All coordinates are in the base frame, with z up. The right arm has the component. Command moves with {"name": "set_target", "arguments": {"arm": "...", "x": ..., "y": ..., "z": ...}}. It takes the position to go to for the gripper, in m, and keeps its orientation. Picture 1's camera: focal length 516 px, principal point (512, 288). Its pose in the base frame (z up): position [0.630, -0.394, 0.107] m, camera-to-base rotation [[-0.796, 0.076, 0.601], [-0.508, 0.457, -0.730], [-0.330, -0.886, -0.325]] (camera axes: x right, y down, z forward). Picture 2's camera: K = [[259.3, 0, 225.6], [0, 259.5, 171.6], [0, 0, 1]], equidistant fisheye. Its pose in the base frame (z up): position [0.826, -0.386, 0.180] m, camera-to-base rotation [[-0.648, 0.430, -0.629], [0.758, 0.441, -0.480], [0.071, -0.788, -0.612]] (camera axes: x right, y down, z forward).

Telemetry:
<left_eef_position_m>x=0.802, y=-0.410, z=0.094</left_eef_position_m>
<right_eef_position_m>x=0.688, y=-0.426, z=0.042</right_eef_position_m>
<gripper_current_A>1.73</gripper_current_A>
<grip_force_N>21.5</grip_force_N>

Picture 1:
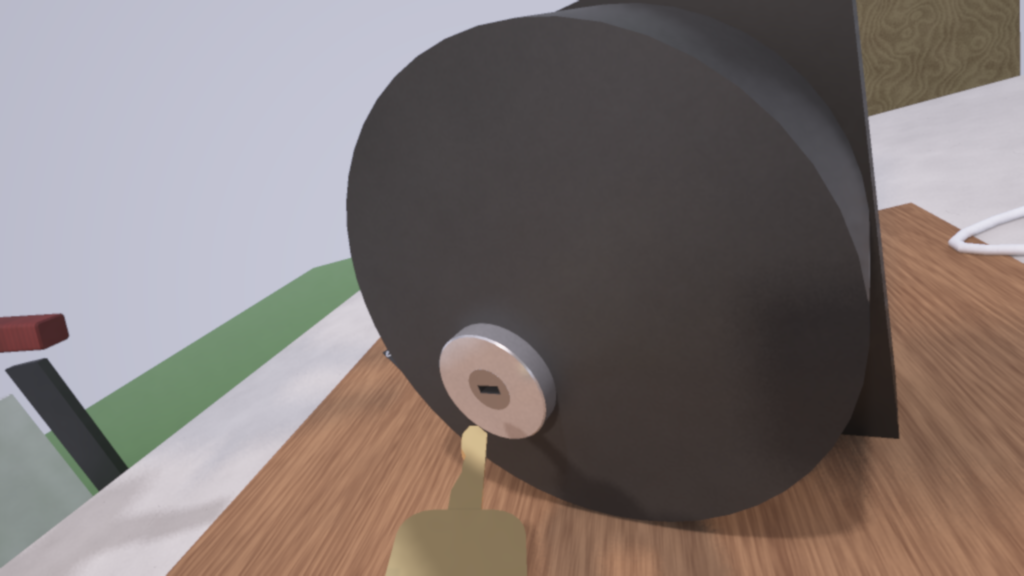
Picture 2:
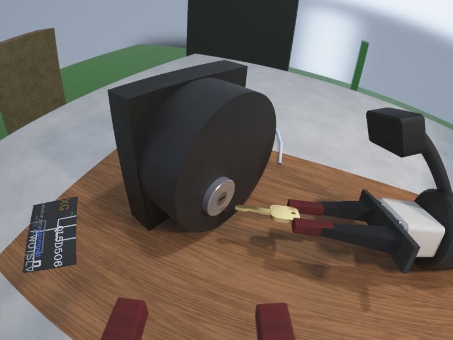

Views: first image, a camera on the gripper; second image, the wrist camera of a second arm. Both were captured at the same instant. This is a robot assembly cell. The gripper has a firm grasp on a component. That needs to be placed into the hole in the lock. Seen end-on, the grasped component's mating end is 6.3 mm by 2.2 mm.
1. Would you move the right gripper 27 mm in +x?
{"name": "set_target", "arguments": {"arm": "right", "x": 0.715, "y": -0.426, "z": 0.042}}
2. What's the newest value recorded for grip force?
21.5 N
